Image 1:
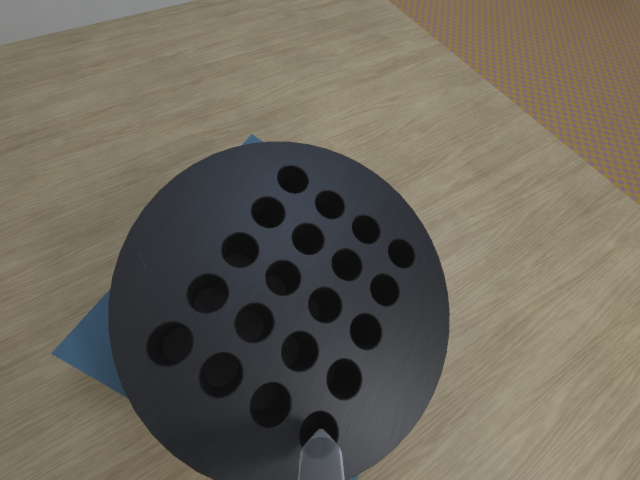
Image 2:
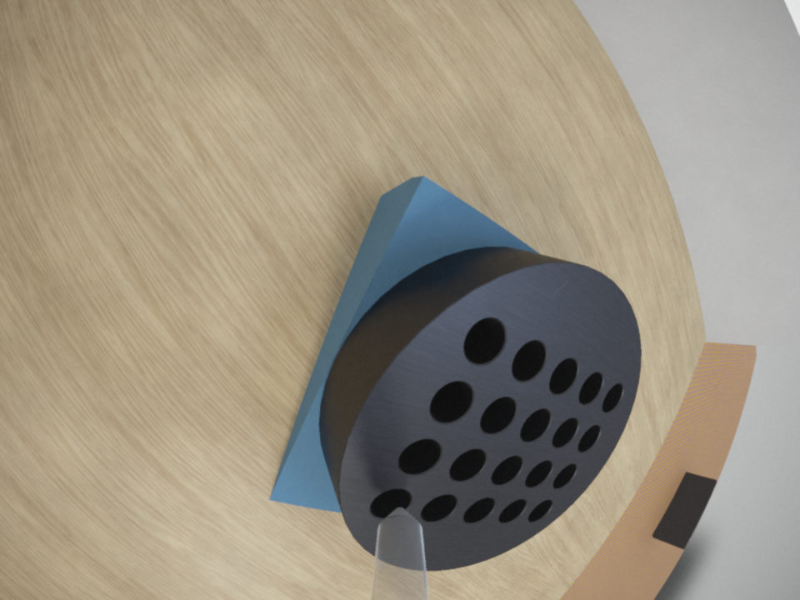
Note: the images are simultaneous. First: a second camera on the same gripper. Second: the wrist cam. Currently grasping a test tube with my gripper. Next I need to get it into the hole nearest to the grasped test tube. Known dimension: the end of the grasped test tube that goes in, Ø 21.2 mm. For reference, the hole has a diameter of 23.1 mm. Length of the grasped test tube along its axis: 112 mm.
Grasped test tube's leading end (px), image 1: [321, 433]
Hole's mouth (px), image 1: [319, 434]
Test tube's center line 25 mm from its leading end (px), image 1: [321, 467]
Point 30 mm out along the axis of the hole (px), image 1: [337, 450]
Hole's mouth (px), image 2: [391, 504]
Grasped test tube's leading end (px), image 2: [399, 511]
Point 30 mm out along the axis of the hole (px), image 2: [412, 545]
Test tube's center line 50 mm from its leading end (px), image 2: [399, 573]
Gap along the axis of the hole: 0.74 cm
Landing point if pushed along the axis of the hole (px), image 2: [395, 502]
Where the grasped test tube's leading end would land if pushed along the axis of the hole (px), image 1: [317, 430]

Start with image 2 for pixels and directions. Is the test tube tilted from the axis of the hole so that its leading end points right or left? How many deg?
Right, 14°

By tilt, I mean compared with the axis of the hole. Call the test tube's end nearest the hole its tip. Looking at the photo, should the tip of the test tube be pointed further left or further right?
It should be pointed further left.

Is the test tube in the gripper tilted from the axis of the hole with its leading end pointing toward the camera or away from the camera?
Away

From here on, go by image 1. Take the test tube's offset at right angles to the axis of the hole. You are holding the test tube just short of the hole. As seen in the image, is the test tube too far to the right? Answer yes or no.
No

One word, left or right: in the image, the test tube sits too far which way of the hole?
left

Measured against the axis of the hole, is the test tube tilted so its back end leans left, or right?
Left

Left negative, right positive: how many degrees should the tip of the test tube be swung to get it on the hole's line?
-16°
